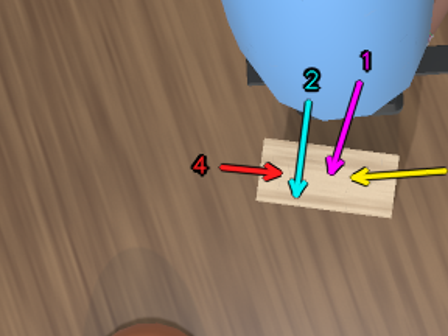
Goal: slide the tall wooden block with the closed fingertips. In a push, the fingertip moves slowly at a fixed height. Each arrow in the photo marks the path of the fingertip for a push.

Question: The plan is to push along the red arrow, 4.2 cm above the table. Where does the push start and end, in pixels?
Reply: From (222, 167) to (278, 173)

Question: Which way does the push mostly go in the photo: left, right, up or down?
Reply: right

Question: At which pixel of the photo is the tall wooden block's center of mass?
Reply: (332, 178)

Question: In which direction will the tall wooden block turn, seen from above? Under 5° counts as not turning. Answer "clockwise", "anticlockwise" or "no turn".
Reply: no turn
